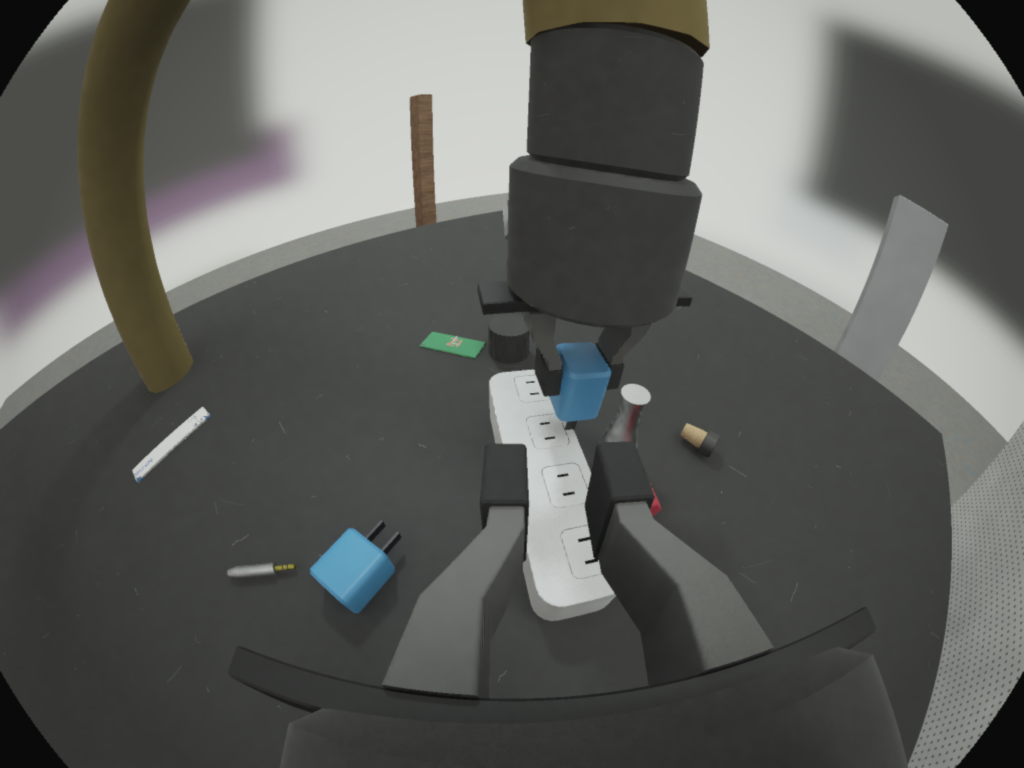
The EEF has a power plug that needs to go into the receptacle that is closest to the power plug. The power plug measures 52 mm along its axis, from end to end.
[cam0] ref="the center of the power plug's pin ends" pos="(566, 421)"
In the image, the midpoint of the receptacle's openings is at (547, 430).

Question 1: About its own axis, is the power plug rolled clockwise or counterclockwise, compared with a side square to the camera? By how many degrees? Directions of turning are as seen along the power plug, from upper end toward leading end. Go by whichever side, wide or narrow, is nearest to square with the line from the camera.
Counterclockwise, 28 degrees
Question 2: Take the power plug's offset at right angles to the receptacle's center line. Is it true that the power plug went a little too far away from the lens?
Yes
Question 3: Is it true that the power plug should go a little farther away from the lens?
No
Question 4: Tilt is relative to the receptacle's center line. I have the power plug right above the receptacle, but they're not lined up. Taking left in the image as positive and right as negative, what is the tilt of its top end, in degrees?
-3°
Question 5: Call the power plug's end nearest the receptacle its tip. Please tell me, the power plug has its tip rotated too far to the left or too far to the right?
Too far to the left.
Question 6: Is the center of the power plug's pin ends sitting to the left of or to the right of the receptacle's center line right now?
Right
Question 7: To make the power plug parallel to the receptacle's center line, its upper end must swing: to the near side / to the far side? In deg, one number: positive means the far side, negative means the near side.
1
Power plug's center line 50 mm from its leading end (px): (582, 360)
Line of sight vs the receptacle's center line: 43 degrees
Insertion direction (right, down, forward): [-0.03, 0.76, 0.65]
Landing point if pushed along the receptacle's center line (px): (566, 424)
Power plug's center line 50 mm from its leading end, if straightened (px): (578, 358)
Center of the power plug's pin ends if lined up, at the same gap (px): (547, 427)
